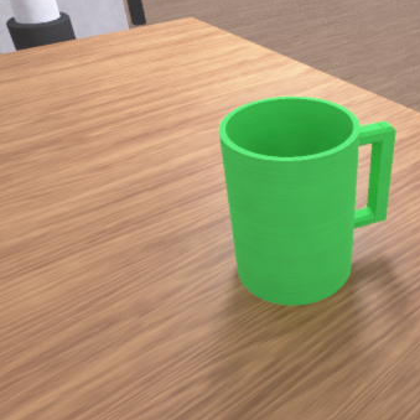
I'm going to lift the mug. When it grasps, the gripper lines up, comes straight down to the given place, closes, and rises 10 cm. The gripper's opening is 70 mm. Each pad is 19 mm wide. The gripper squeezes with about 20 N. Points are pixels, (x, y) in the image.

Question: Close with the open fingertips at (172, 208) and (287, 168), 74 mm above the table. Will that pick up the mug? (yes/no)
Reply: yes
